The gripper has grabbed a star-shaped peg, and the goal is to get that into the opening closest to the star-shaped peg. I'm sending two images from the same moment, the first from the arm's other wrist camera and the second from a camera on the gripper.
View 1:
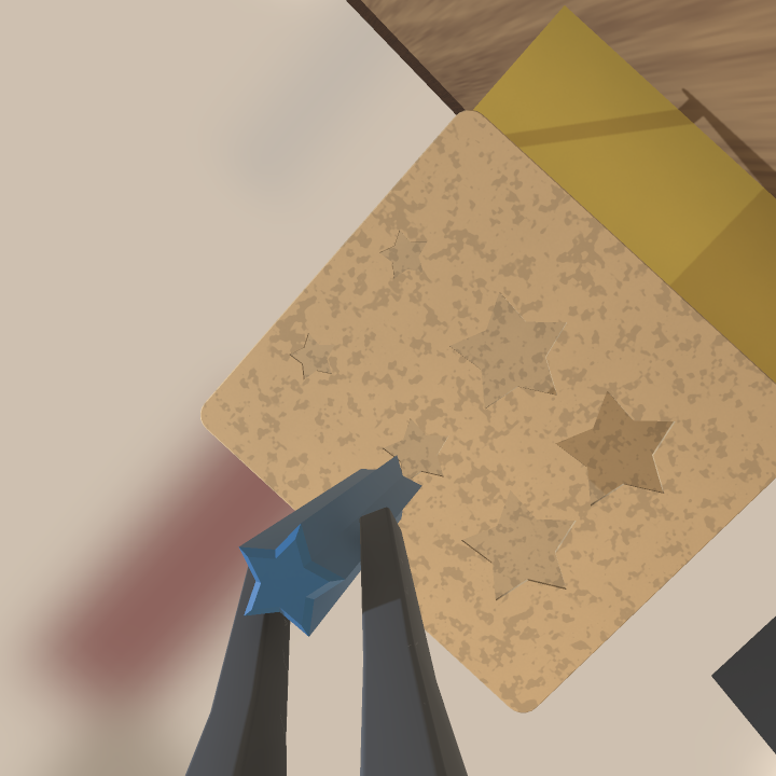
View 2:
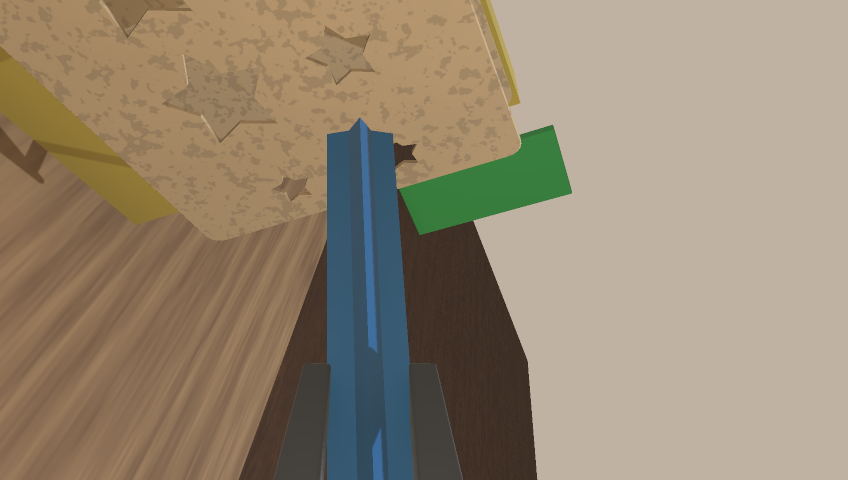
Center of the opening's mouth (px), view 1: [417, 452]
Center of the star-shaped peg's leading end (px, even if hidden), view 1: [389, 486]
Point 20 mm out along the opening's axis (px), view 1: [413, 465]
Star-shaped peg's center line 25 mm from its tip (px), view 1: [372, 502]
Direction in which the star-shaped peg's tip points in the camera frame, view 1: [0.18, -0.03, 0.98]
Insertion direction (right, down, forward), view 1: [0.10, -0.10, 0.99]
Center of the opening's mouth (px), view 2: [342, 55]
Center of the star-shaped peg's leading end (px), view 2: [359, 137]
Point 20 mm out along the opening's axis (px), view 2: [339, 97]
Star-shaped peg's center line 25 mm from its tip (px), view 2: [362, 211]
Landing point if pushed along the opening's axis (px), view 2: [362, 56]
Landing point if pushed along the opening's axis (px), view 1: [400, 460]

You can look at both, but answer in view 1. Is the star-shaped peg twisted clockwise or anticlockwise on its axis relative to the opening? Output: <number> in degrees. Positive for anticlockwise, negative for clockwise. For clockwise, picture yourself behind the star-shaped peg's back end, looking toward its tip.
-25

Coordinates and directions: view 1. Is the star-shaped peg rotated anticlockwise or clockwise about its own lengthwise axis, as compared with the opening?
Clockwise

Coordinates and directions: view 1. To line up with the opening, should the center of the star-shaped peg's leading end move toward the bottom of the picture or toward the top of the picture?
Up

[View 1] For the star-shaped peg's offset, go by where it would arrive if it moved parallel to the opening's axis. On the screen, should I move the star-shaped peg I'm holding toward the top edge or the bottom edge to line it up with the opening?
top

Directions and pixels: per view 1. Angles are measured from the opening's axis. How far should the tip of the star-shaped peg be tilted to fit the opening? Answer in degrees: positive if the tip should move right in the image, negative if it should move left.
-5°

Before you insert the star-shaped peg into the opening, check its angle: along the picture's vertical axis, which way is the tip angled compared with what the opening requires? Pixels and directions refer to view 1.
Down

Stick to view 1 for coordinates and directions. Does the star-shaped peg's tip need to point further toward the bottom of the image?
No

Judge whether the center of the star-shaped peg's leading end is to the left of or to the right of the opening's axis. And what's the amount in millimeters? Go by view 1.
6 mm left
